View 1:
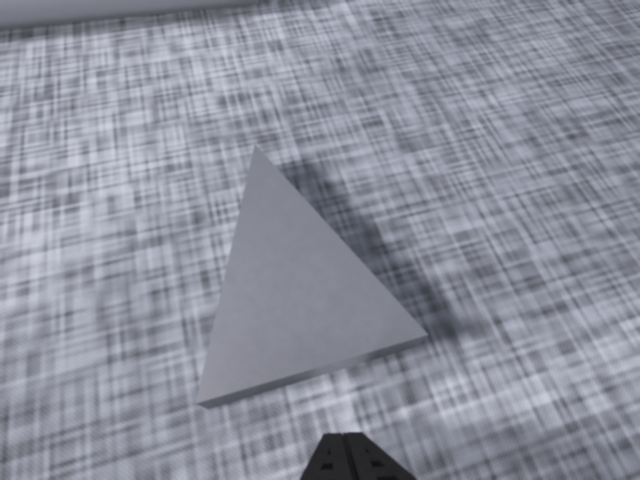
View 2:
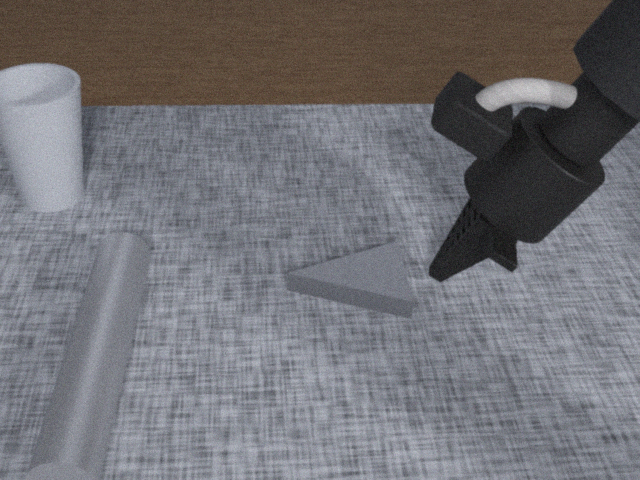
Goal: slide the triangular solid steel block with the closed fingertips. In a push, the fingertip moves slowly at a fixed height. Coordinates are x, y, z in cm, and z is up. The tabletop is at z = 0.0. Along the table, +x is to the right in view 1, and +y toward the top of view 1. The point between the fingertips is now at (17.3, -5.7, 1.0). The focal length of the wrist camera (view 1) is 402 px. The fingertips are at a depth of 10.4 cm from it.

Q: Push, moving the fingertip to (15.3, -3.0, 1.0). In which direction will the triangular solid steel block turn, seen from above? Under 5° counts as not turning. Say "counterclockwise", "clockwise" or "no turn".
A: clockwise

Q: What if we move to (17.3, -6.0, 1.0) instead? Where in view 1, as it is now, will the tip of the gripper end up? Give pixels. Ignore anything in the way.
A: (343, 468)

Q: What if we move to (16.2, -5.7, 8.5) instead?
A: (288, 448)

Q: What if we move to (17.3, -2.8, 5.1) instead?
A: (356, 290)
